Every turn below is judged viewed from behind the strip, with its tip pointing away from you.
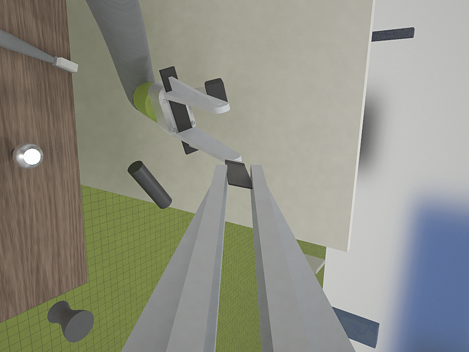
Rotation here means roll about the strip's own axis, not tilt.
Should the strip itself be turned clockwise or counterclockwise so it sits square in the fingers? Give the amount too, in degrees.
Counterclockwise, 12°
